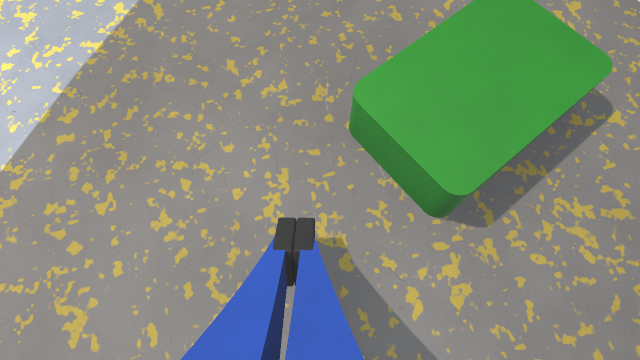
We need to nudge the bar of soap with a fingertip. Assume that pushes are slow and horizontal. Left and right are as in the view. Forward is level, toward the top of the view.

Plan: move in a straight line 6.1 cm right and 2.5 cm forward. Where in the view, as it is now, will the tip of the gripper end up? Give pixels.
(452, 173)

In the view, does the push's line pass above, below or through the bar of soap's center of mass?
Below it

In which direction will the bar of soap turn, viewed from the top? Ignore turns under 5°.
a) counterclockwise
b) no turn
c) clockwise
a

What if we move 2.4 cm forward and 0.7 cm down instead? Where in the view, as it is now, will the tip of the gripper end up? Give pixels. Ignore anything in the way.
(300, 181)
